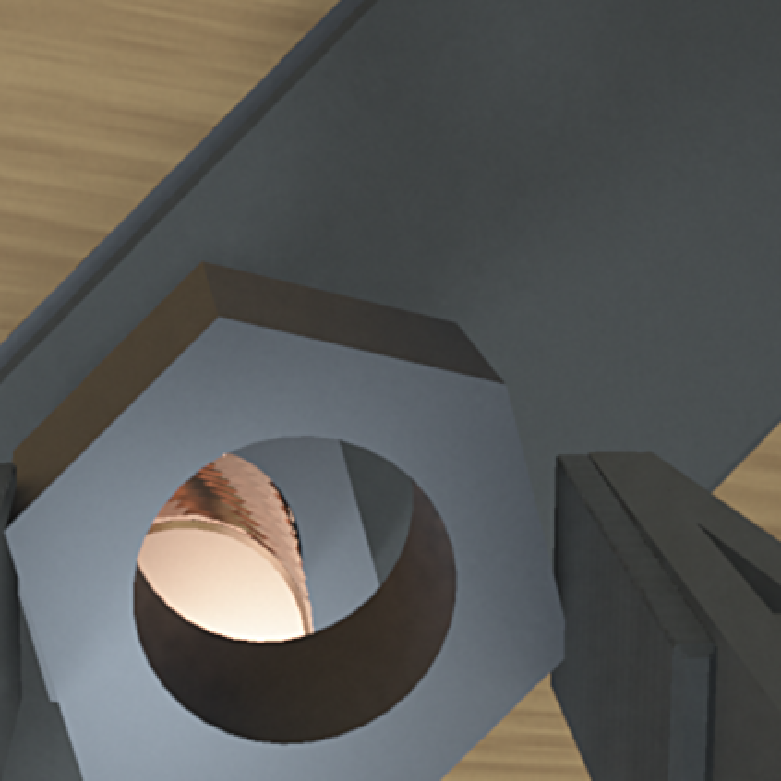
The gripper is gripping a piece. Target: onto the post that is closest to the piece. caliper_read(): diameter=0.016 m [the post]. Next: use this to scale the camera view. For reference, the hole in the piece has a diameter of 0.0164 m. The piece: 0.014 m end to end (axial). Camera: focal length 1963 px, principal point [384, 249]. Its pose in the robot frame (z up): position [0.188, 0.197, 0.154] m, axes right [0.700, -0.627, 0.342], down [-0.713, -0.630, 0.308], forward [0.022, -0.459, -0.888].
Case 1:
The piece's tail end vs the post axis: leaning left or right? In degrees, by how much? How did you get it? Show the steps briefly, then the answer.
Leading end at [271, 504]
10 mm back along its center line: [289, 567]
If it were straight, that would be at [275, 539]
The difference has a component of 13.4 px right
At about 19.31 px/mm, that's 13.4 / 19.31 = 0.7 mm
Its tail end leans asin(0.7 / 10) = 4° that way, so its leading end points left
So: 4 degrees right
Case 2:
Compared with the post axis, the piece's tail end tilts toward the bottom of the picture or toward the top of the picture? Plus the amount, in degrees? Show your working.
Leading end at [271, 504]
10 mm back along its center line: [289, 567]
If it were straight, that would be at [275, 539]
The difference has a component of 28.4 px toward the bottom of the picture
At about 19.12 px/mm, that's 28.4 / 19.12 = 1.5 mm
Its tail end leans asin(1.5 / 10) = 9° that way, so its leading end points toward the top of the picture
So: 9 degrees down
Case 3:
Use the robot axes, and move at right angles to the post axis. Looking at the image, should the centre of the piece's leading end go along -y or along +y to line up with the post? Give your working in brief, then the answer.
Move right ≈ -5.1 mm, along [0.70, -0.66, 0.27]
Move toward the bottom of the picture ≈ 9.9 mm, along [-0.71, -0.65, 0.26]
y: -5.1 × -0.66 + 9.9 × -0.65 = -3.1 mm
So: -y
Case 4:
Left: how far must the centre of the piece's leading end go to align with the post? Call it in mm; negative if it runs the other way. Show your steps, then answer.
Leading end at [271, 504], post at [184, 647]
Gap along the axis ≈ 7.1 mm
Pushed straight on, it lands at [268, 483]
Its miss has a component of 84.3 px right
Scale that way ≈ 16.61 px/mm
Offset = 84.3 / 16.61 = 5.1 mm
So: +5.1
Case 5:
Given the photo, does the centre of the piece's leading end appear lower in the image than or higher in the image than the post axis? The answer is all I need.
Higher
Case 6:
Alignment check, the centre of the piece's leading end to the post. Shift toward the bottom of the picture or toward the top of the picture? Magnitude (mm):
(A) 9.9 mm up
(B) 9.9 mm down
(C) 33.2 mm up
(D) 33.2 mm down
B
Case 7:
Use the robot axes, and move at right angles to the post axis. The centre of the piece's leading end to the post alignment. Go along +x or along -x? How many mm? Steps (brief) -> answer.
Move right ≈ -5.1 mm, along [0.70, -0.66, 0.27]
Move toward the bottom of the picture ≈ 9.9 mm, along [-0.71, -0.65, 0.26]
x: -5.1 × 0.7 + 9.9 × -0.71 = -10.6 mm
So: 10.6 mm -x
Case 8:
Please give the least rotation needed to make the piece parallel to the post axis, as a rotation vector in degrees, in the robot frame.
[-9, 3, -1]
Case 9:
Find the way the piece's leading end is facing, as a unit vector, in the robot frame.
[0.06, -0.23, -0.97]
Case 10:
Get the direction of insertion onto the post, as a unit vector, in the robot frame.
[0.00, -0.37, -0.93]
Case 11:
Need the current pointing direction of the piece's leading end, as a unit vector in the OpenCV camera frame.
[-0.15, -0.20, 0.97]
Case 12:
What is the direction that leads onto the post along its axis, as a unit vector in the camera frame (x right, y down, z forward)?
[-0.08, -0.05, 1.00]
